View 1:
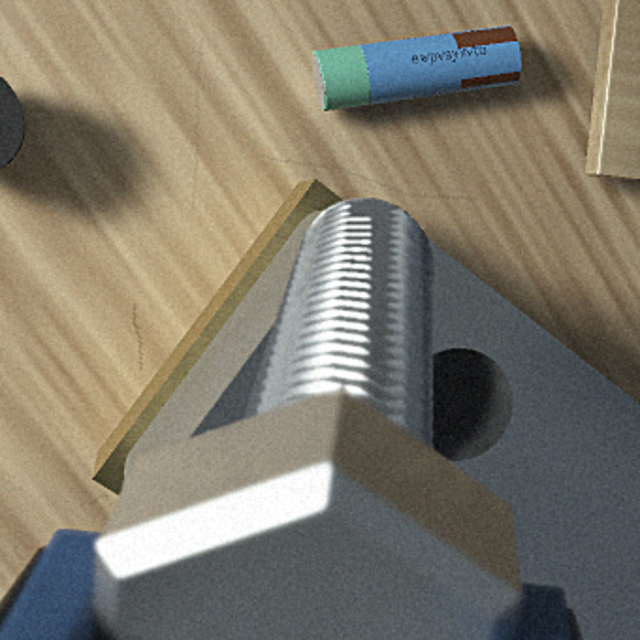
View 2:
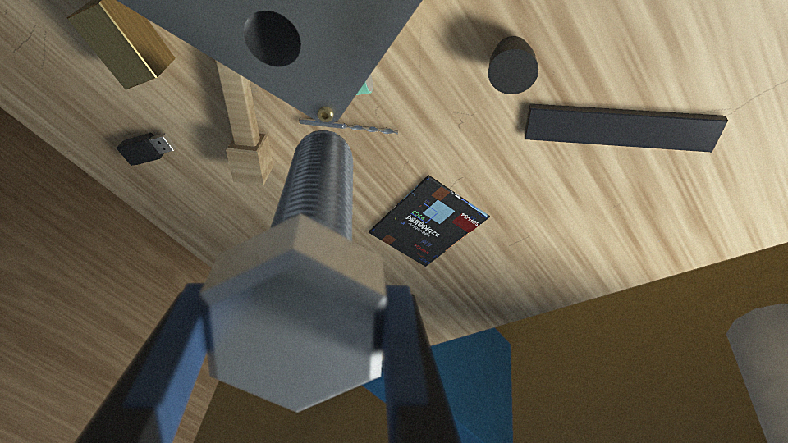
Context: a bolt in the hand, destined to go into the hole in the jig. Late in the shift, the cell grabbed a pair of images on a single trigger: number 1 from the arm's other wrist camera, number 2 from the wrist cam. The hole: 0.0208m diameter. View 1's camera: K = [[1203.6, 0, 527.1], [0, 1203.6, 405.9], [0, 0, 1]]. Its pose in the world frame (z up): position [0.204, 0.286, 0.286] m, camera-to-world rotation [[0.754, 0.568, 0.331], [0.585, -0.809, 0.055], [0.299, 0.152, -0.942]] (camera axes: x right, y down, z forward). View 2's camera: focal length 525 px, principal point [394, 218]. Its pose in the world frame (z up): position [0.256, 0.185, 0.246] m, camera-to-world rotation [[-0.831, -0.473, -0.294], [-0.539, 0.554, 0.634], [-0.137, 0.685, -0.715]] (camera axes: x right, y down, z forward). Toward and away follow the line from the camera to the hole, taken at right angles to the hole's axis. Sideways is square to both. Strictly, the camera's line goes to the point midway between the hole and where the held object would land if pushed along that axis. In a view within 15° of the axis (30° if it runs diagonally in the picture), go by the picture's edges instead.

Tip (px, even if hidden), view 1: [367, 259]
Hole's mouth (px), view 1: [458, 404]
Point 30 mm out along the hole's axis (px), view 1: [504, 433]
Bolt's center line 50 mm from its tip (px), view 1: [343, 406]
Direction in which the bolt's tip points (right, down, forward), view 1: [-0.07, -0.44, 0.90]
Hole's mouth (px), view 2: [272, 39]
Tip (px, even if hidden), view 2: [324, 157]
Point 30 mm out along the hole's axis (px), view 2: [243, 81]
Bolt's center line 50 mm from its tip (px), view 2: [313, 222]
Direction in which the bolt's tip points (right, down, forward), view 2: [-0.07, -0.44, 0.90]
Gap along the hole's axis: 32 mm
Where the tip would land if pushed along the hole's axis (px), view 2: [343, 107]
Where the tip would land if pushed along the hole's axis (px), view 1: [335, 252]

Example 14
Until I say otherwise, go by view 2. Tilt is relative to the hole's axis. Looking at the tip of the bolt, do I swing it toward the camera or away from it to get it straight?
Toward

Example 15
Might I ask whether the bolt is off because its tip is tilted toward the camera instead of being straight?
No

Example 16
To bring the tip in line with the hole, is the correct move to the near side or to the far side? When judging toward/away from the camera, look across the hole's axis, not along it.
Near side

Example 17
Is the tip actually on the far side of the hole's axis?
Yes

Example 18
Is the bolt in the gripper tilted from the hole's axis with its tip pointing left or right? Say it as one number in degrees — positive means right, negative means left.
-1

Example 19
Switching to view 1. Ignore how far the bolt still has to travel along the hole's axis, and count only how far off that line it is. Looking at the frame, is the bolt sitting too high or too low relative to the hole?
Too high
